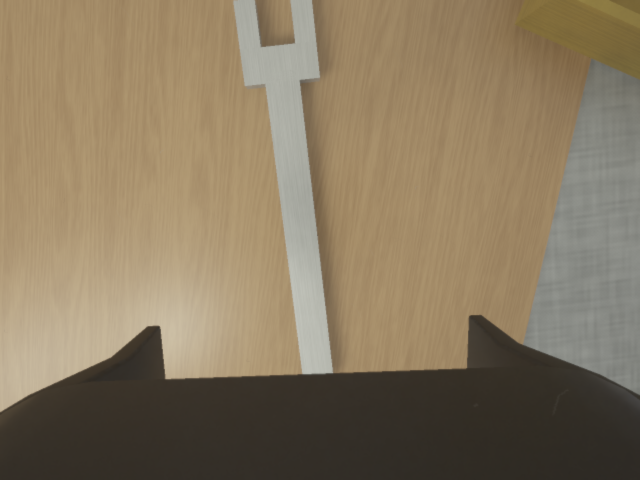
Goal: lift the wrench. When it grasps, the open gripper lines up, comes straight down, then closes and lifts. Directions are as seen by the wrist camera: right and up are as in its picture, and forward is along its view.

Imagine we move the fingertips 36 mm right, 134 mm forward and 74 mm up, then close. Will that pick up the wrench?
No.
